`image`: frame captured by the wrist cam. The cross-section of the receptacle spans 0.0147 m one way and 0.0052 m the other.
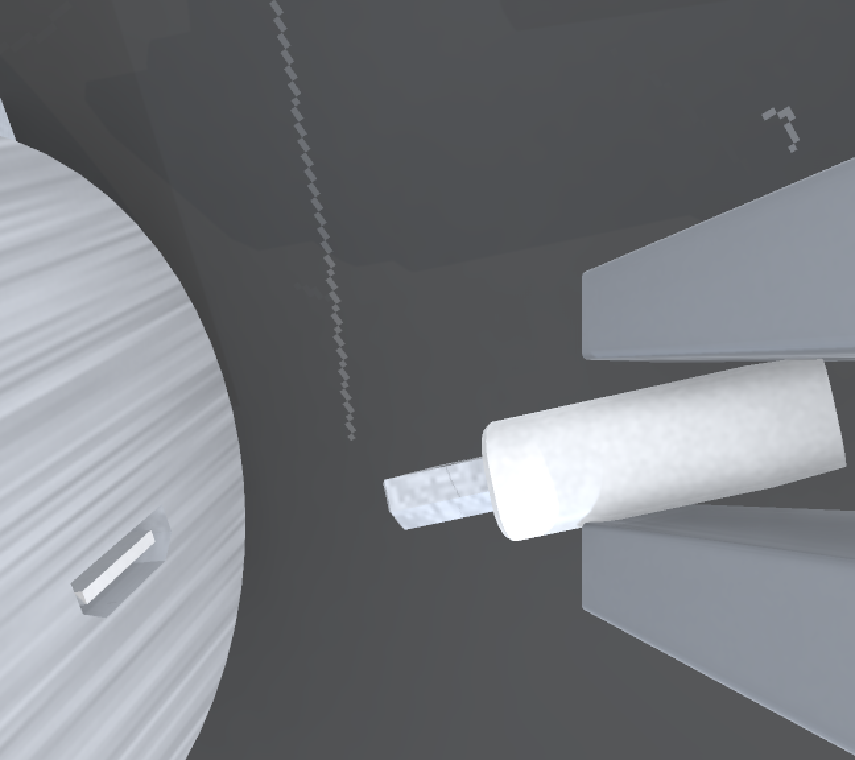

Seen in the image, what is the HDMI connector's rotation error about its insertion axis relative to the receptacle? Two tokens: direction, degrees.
clockwise 21

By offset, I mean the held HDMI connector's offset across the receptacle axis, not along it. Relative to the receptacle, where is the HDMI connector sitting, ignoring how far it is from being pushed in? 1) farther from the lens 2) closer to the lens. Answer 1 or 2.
2

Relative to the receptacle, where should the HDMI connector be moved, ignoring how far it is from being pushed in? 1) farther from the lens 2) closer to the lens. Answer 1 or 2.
1

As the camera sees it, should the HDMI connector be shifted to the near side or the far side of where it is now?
the far side

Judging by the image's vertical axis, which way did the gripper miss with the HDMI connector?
Up

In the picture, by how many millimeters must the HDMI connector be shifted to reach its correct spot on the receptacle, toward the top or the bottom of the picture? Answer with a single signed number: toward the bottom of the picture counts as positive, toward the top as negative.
+3.6 mm

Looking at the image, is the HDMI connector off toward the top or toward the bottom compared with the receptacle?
It's off toward the top of the image.

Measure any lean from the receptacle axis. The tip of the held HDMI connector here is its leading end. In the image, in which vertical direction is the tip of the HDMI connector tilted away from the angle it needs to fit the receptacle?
Down

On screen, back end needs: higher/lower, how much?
Lower, 6°
